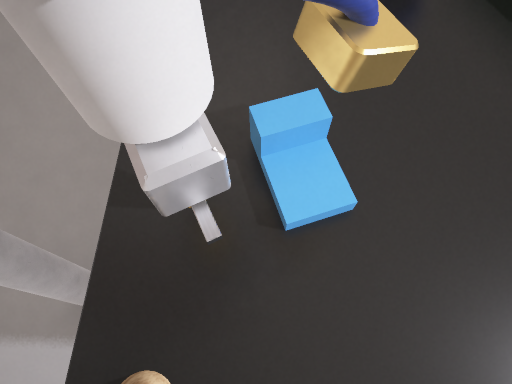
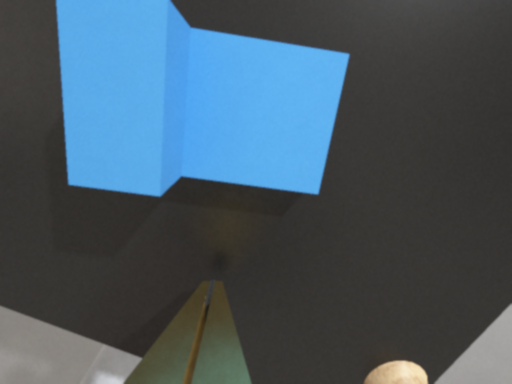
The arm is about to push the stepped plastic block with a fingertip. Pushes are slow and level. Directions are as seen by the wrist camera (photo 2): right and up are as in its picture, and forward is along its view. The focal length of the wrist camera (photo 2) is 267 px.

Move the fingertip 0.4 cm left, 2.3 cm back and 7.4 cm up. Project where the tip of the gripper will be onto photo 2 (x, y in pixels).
(195, 144)

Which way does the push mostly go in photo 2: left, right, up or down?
up

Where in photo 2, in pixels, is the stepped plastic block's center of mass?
(195, 109)

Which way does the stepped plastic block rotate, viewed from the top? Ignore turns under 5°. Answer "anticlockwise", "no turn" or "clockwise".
no turn
